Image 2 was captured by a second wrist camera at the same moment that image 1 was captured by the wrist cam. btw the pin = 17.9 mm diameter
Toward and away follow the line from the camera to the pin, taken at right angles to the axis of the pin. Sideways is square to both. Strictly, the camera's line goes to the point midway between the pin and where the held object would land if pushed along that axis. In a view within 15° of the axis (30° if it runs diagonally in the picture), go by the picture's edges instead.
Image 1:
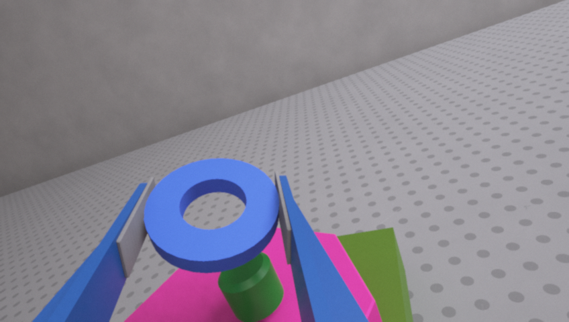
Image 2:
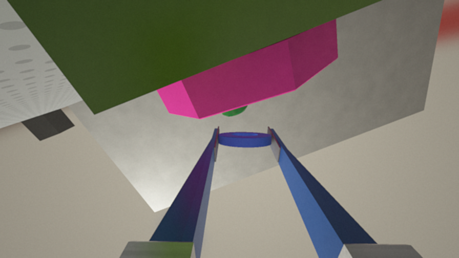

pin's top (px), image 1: (241, 266)
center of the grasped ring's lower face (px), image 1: (215, 215)
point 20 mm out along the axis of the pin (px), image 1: (215, 215)
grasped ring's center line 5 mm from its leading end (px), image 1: (213, 204)
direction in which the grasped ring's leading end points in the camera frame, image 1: [-0.03, 0.74, 0.67]
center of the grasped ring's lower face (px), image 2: (244, 134)
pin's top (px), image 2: (235, 111)
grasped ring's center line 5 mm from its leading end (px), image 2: (244, 141)
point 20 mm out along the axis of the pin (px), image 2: (244, 136)
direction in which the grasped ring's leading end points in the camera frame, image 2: [0.01, -1.00, -0.08]
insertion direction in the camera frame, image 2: [-0.33, -0.85, -0.41]
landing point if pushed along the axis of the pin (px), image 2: (236, 110)
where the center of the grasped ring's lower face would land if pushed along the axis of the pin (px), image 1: (240, 264)
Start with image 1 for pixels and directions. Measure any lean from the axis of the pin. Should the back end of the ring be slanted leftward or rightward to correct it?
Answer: It should be slanted leftward.
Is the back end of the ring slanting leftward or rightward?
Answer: It slants rightward.
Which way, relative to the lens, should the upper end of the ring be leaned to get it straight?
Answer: Away from the lens
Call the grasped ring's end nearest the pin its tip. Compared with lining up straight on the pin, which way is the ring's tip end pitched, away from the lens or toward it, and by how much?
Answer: Away from the lens, 27°
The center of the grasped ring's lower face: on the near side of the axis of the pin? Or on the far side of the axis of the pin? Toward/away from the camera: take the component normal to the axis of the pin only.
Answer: far side
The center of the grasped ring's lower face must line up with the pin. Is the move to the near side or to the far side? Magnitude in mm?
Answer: 2 mm to the near side
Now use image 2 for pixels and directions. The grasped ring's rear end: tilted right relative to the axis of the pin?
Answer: no
